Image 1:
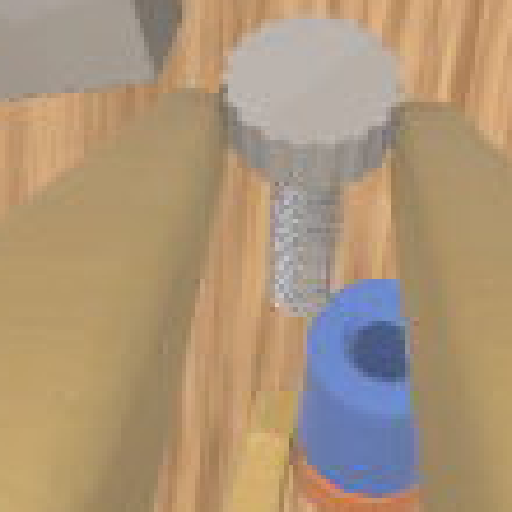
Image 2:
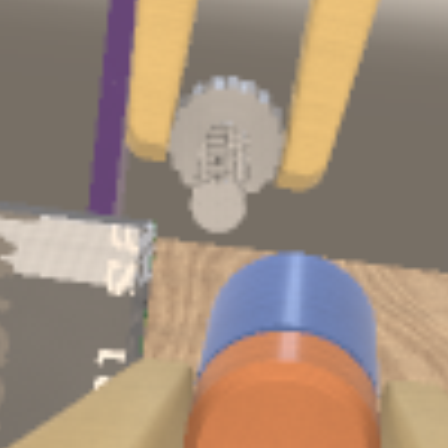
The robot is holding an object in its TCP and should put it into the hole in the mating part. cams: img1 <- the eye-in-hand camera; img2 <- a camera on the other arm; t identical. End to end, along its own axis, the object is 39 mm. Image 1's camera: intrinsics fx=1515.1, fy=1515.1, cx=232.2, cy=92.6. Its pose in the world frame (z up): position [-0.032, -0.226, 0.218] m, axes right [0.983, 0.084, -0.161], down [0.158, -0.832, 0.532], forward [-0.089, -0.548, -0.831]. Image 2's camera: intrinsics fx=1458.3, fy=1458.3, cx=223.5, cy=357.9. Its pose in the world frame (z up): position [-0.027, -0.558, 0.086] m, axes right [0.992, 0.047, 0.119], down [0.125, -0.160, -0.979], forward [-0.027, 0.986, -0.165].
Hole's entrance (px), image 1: (386, 345)
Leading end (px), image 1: (299, 291)
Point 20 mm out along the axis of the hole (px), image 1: (404, 261)
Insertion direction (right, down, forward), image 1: [-0.04, 0.66, 0.75]
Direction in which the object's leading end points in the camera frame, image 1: [0.00, 0.67, 0.74]
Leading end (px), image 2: (218, 207)
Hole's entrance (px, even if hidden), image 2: (292, 331)
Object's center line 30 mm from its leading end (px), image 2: (225, 148)
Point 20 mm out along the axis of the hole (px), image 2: (296, 275)
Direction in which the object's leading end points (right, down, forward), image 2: [-0.04, 0.42, -0.91]
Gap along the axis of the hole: 21.5 mm
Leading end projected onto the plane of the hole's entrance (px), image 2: (204, 261)
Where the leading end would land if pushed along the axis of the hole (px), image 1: (288, 381)
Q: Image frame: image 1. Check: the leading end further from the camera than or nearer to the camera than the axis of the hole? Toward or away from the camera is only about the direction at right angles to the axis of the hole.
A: Nearer
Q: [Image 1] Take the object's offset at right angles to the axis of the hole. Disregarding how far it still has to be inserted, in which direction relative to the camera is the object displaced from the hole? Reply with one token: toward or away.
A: toward
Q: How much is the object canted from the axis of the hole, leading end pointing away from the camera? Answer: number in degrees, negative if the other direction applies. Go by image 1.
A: 0
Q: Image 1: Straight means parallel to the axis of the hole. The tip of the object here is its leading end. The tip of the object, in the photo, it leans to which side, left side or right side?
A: right
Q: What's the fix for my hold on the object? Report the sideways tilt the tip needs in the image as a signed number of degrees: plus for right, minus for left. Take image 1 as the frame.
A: -2°
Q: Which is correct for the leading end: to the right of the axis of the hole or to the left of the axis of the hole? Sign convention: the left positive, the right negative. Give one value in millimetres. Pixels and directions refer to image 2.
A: 12.7
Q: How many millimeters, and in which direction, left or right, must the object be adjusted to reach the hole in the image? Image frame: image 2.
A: 12.7 mm, right
